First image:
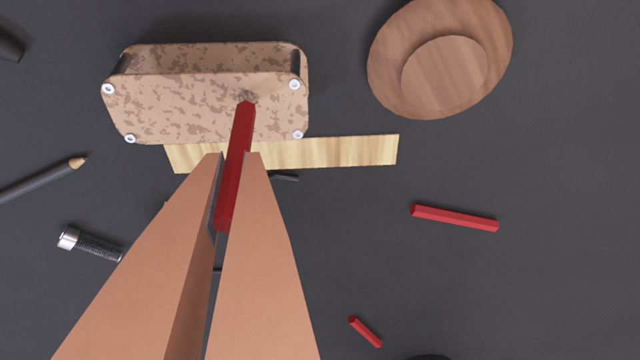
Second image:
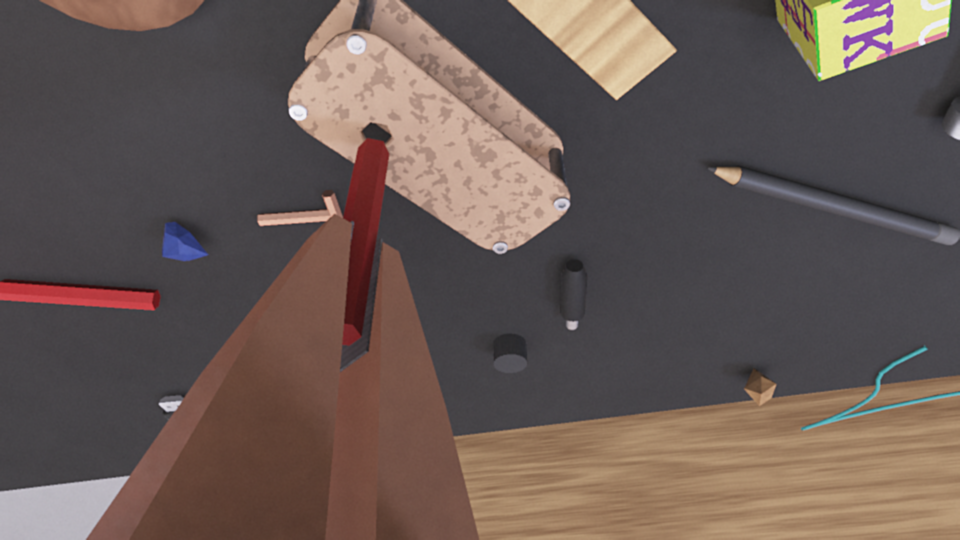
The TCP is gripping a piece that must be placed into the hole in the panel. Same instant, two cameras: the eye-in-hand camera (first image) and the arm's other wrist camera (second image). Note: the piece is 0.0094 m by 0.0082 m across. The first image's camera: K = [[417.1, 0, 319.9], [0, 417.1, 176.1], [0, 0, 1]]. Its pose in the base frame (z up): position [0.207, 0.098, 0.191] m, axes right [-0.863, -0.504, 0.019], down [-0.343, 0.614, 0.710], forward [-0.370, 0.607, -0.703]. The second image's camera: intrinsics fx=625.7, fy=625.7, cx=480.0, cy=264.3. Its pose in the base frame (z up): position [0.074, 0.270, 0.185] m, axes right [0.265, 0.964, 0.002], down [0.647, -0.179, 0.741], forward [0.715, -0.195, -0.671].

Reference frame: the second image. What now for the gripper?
It's lined up and straight, so push it straight in.
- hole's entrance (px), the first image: [248, 99]
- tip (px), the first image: [246, 108]
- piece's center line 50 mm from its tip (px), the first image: [232, 189]
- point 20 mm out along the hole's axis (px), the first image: [243, 126]
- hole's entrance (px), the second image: [376, 135]
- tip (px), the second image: [373, 150]
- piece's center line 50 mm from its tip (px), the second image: [350, 278]
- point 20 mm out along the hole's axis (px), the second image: [368, 178]
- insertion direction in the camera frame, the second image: [0.00, -0.74, 0.67]
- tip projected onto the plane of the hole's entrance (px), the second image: [376, 135]
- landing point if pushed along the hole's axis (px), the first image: [248, 99]
